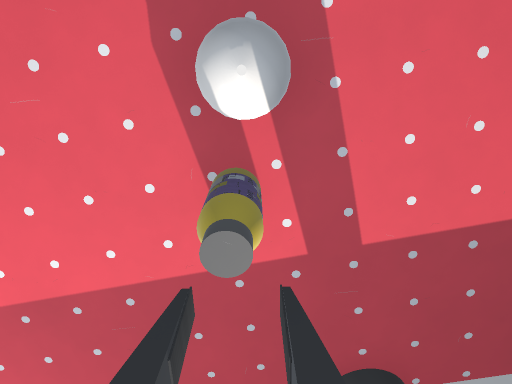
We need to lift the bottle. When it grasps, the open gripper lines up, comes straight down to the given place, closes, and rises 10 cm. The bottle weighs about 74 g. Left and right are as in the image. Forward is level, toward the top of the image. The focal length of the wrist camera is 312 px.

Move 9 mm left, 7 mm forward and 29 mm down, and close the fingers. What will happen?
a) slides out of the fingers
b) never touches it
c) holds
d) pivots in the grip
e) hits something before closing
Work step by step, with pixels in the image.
Open fingertips: (185, 254) and (259, 252)
Their height above the table: 91 mm
Way in: clear.
The fingers overlap it by 4 mm from their tips.
Width at the pads: 27 mm
Once gripped, the pads press on it head-on.
Weight: about 74 g
Center of mass: (232, 213), 1 mm horizontally from the middle of where it's gripped
The pads can hold that.
Answer: c
